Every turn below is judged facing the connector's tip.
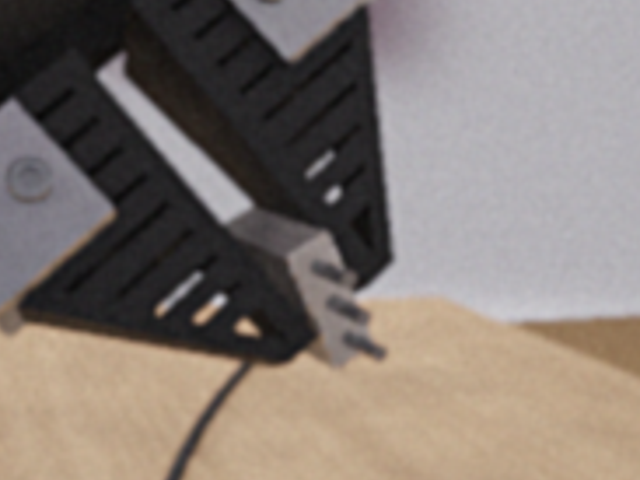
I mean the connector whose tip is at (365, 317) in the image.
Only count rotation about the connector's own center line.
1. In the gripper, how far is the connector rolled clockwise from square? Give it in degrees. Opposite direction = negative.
12

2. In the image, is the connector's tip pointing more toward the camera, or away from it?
toward

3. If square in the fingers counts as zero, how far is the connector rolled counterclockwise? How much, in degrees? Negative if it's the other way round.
-12
